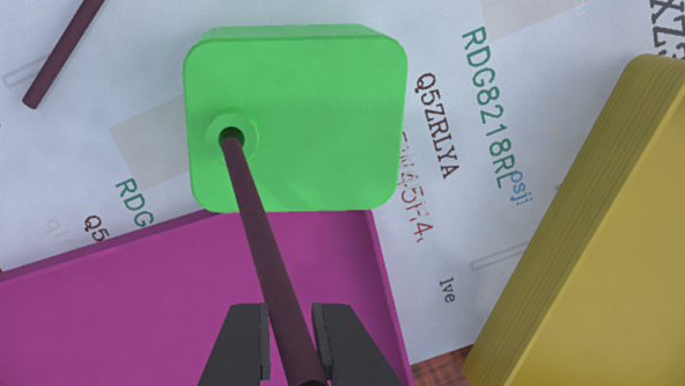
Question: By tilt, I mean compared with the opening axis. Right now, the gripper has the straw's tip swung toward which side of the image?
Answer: Left

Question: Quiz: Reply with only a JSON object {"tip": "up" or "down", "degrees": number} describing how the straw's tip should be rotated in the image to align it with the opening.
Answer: {"tip": "down", "degrees": 5}

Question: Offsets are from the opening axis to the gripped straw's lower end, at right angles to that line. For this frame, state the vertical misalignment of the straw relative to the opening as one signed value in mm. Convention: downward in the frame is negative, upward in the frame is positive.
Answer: -2 mm

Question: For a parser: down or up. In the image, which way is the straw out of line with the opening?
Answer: down

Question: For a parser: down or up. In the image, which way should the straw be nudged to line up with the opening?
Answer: up
